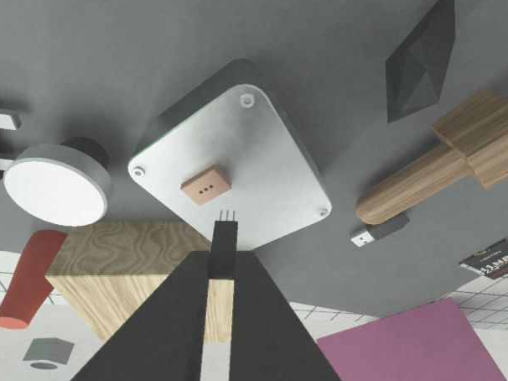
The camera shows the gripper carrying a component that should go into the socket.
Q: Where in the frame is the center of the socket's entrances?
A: (206, 189)

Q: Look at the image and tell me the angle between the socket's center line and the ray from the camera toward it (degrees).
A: 41

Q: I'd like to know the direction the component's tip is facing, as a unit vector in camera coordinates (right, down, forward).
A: [0.03, -0.71, 0.70]

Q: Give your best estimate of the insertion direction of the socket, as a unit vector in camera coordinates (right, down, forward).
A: [-0.05, -0.68, 0.73]

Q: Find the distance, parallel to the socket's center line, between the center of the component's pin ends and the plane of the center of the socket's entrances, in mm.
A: 4 mm

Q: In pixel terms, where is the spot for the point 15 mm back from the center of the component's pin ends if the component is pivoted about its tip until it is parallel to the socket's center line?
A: (227, 241)

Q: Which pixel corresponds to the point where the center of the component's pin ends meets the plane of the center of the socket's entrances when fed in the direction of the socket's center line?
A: (228, 203)

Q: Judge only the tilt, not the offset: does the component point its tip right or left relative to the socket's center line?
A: Right

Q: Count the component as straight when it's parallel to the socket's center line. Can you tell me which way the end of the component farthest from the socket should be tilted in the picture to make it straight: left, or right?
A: Right

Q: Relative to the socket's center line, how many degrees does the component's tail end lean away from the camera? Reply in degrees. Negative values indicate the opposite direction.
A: 3

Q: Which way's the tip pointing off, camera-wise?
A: Toward the camera.

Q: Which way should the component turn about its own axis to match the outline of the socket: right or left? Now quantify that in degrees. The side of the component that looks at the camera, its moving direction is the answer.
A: 33° left

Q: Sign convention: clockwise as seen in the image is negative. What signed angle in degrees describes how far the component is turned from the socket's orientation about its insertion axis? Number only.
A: -33

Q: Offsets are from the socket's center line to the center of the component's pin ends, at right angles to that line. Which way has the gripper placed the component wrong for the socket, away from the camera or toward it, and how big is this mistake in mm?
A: Away from the camera, 7 mm.

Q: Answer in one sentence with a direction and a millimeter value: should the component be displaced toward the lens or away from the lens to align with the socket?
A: It should be displaced 7 mm toward the lens.

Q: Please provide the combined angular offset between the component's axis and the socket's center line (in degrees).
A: 5
